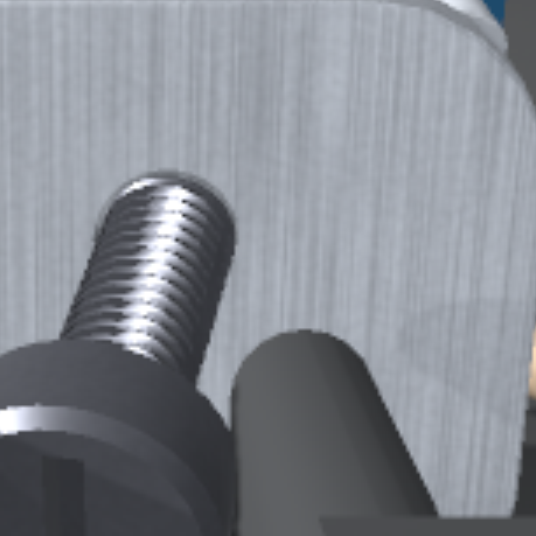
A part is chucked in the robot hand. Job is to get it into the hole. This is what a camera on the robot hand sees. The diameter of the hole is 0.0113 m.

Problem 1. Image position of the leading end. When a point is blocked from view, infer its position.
(171,231)
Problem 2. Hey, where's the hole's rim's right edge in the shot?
(238,231)
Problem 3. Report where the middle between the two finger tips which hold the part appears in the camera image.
(80,455)
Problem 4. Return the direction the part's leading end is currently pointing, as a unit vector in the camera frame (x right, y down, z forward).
[0.21, -0.63, 0.75]
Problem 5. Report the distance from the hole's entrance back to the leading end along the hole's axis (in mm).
9.8 mm
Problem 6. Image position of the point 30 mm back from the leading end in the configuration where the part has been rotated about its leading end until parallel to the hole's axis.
(190,405)
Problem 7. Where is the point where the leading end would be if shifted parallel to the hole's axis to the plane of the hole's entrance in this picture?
(166,187)
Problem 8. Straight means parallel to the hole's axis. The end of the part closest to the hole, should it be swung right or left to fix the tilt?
It should be swung left.
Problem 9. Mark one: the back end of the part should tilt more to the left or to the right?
right
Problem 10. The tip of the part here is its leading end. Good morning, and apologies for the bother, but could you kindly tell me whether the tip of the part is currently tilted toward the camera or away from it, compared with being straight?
Toward
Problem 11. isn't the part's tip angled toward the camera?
yes
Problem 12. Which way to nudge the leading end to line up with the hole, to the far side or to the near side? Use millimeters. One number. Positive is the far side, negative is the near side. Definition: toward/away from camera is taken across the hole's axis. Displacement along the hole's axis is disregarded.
+4.2
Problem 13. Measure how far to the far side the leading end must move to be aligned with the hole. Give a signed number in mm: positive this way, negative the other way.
+4.2
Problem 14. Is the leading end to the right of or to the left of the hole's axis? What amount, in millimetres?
right, 0.5 mm
